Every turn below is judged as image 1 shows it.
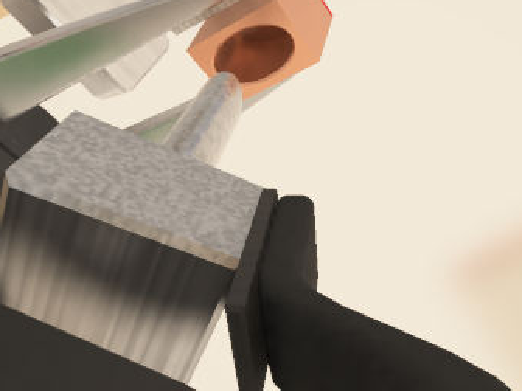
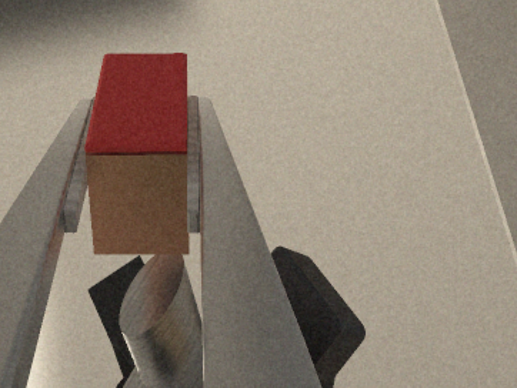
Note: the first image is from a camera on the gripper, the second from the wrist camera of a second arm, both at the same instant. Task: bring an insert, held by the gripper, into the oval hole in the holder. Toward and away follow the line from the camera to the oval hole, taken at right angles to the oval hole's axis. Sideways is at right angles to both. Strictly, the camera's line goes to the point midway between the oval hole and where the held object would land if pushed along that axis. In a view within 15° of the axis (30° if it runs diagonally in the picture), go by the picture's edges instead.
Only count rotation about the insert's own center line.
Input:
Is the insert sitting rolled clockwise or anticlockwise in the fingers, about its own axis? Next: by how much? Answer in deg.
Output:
clockwise, 26 degrees
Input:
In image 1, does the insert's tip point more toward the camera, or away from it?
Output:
away
